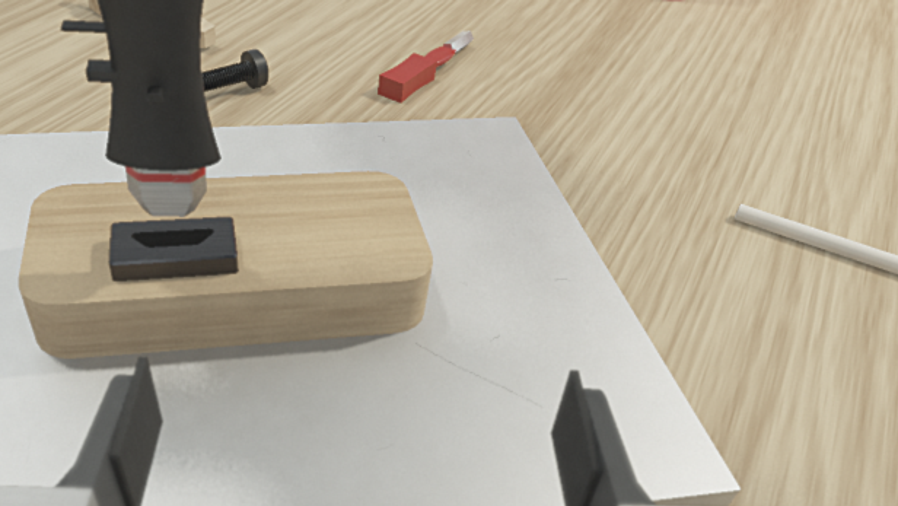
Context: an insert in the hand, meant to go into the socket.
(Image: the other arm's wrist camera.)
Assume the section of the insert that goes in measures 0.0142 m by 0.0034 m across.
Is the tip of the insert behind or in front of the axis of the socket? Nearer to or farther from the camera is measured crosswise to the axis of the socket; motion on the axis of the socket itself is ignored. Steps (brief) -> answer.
Tip at [168, 213], socket at [173, 238]
Gap along the axis ≈ 7.3 mm
Pushed straight in, it lands at [172, 244]
Its miss has a component of 5.8 px toward the viewer
Scale that way ≈ 3.2 px/mm
Offset = 5.8 / 3.2 = 1.8 mm
Final answer: in front
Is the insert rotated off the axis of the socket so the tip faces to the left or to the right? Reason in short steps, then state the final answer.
Tip at [168, 213]
30 mm back along its center line: [155, 57]
If it were straight, that would be at [148, 57]
The difference has a component of 6.8 px to the right
At about 6.45 px/mm, that's 6.8 / 6.45 = 1.1 mm
Its tail end leans asin(1.1 / 30) = 2° that way, so its tip points to the left
Final answer: left
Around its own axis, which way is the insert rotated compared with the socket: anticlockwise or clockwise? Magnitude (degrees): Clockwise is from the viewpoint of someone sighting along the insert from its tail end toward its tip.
clockwise, 4°
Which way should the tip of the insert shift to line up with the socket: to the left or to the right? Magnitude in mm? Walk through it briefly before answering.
Tip at [168, 213], socket at [173, 238]
Gap along the axis ≈ 7.3 mm
Pushed straight in, it lands at [172, 244]
Its miss has a component of 0.9 px to the left
Scale that way ≈ 5.27 px/mm
Offset = 0.9 / 5.27 = 0.2 mm
Final answer: right, 0.2 mm
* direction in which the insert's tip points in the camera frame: [-0.09, 0.69, 0.72]
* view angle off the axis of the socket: 53°
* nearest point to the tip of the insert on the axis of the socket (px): [169, 207]
